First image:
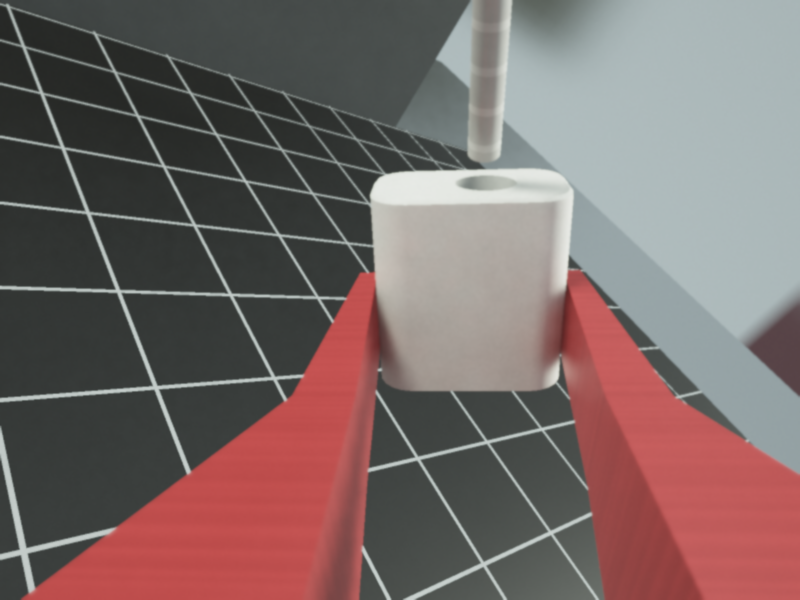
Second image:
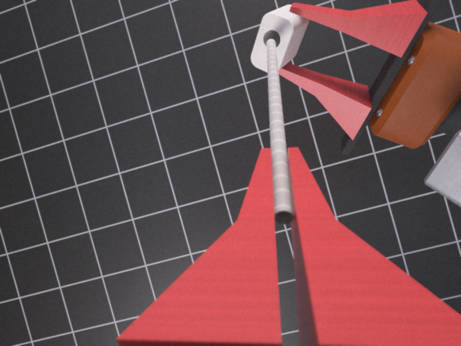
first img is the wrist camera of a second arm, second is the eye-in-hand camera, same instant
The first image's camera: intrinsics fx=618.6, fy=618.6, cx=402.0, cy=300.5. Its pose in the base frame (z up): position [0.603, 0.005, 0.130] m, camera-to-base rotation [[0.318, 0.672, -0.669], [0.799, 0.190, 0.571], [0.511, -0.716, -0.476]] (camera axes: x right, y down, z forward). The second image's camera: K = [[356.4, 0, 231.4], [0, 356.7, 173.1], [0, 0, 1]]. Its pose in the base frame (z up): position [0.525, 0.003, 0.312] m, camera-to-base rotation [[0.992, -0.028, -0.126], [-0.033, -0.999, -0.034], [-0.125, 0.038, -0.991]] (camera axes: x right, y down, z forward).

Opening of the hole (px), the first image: (485, 182)
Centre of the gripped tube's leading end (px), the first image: (483, 153)
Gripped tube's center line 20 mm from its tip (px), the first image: (490, 30)
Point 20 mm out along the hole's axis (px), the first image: (488, 55)
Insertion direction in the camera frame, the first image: [0.04, 0.90, 0.43]
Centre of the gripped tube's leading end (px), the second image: (271, 43)
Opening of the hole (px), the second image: (271, 39)
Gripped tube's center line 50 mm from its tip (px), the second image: (273, 79)
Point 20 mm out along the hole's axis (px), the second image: (259, 47)
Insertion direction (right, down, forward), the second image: [0.42, -0.49, 0.77]
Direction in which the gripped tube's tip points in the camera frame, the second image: [0.06, -0.62, 0.78]
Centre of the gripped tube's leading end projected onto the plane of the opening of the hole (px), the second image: (274, 41)
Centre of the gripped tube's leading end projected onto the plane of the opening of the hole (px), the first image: (483, 185)
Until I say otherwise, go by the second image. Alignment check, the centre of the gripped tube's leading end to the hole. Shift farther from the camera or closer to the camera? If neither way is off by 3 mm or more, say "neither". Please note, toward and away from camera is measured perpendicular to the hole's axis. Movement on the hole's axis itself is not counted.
neither
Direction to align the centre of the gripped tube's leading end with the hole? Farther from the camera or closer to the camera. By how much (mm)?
Farther, 0.7 mm
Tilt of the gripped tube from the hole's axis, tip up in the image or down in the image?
Up
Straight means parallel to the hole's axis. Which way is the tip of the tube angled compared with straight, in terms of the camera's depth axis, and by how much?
Away from the camera, 14.6°
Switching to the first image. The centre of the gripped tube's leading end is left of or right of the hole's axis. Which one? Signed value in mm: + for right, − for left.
-0.4
